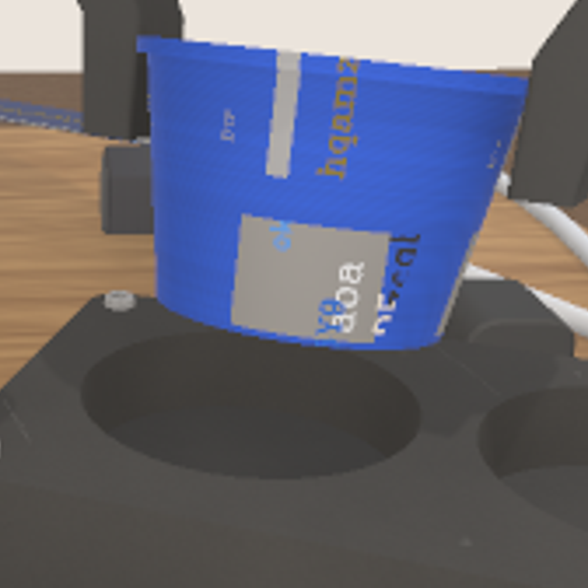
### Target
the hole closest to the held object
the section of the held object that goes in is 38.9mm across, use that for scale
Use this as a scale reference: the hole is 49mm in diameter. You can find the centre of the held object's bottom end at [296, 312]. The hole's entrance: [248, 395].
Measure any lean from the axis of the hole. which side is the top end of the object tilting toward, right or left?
right

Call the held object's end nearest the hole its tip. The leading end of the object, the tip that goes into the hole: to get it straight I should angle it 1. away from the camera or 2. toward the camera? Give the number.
1

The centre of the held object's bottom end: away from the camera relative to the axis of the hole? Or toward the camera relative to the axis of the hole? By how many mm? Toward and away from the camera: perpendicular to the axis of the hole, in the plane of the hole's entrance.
2.8 mm toward

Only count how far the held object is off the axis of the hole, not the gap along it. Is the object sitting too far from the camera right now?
No

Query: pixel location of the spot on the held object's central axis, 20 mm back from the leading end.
[319, 166]

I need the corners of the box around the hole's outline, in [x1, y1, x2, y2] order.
[80, 331, 421, 479]

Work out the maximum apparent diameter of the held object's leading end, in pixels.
286

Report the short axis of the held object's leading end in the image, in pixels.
55

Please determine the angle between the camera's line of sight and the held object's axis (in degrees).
78.8

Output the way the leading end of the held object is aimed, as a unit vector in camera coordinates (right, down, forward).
[-0.11, 0.96, 0.25]

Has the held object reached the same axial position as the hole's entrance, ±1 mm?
no

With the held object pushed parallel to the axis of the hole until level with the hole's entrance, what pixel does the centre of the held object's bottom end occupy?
[287, 407]

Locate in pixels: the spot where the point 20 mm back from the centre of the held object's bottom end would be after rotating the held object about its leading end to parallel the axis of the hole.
[310, 169]
